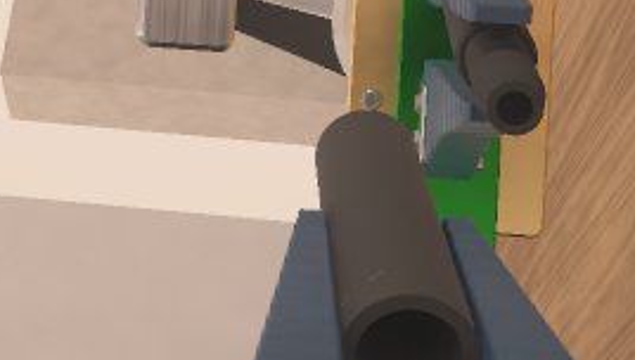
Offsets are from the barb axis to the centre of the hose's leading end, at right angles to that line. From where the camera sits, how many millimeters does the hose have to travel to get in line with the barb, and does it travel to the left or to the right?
20.4 mm, to the right
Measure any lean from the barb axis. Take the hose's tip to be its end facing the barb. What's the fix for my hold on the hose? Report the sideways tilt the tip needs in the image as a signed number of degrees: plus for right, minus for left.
5°
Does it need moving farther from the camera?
No.
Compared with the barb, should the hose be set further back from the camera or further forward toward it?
Further forward
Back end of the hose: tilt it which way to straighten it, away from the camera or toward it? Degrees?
Toward the camera, 5°
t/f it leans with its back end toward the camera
false
